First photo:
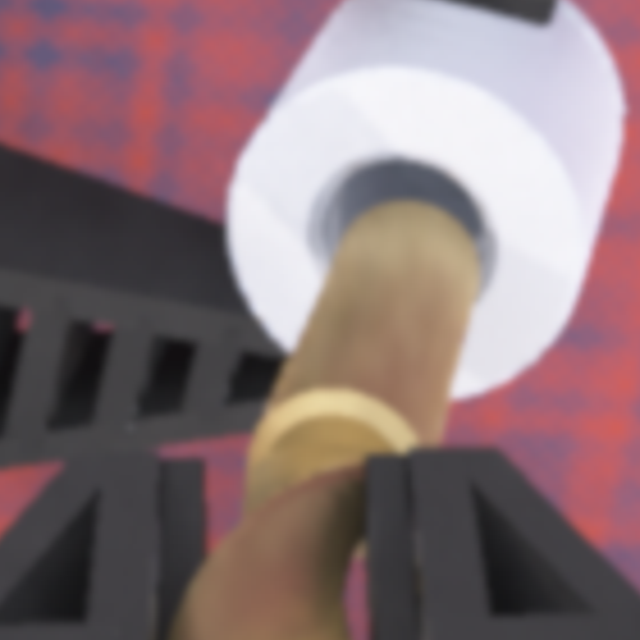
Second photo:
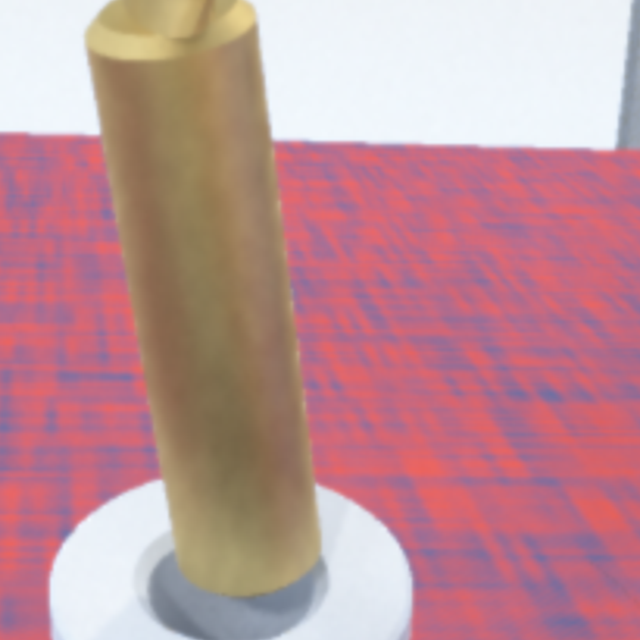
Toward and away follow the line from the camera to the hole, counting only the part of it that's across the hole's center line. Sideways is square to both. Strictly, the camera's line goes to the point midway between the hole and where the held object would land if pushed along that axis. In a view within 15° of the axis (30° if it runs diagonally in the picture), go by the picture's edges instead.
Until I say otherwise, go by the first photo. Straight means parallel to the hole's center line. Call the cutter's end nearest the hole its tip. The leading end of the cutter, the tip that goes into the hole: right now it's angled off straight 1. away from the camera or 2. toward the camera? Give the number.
1
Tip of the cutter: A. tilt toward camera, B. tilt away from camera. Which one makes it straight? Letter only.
A
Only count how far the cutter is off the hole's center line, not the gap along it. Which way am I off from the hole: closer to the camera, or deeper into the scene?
Deeper into the scene.
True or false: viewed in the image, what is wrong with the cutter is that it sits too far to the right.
True
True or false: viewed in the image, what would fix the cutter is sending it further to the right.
False
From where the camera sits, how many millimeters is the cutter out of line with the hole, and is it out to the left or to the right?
1 mm, to the right
